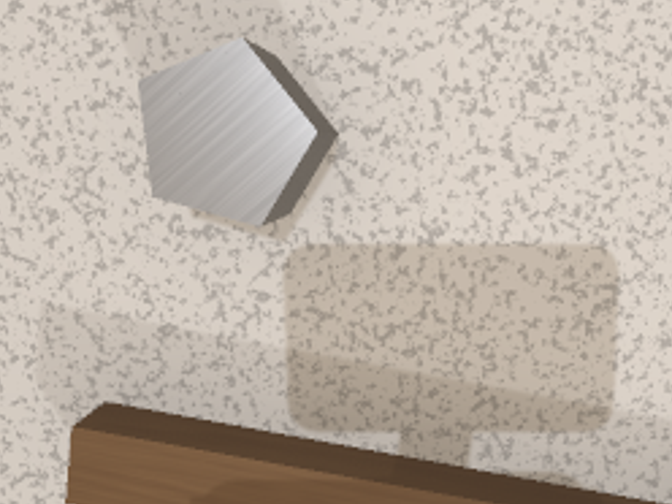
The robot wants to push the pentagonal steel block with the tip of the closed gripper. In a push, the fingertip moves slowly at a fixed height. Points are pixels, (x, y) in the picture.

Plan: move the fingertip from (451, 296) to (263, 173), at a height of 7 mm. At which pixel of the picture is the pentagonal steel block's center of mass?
(242, 137)

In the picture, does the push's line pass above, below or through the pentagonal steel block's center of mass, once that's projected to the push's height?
Below it

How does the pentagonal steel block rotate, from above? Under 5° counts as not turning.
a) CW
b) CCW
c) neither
a
